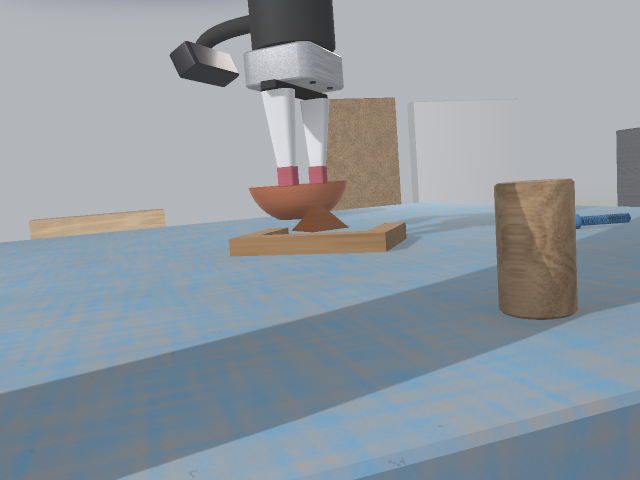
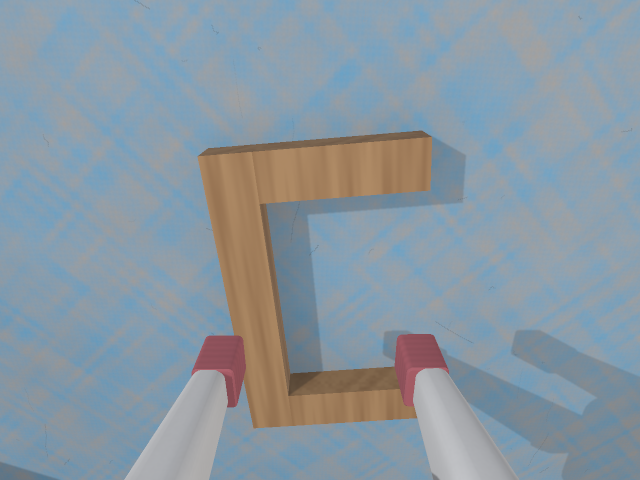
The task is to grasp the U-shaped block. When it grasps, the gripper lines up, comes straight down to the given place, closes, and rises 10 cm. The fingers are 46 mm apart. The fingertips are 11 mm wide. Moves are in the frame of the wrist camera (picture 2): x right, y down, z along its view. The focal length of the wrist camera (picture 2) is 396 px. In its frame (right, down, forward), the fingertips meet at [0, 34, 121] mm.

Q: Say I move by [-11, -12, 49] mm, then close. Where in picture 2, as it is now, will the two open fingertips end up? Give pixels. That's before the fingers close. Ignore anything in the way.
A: [240, 292] and [347, 291]

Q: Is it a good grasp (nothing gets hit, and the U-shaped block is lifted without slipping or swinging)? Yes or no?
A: No

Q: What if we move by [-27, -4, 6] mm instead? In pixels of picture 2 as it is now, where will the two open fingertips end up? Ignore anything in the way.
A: [163, 336] and [307, 335]

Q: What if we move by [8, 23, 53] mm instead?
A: [287, 371] and [391, 370]

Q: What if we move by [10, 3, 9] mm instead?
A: [280, 352] and [420, 351]

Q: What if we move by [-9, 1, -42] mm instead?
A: [157, 419] and [388, 417]

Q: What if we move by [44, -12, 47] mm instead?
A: [369, 292] and [478, 291]

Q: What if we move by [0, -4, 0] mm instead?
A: [245, 340] and [395, 339]

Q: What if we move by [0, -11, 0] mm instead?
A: [244, 315] and [395, 314]
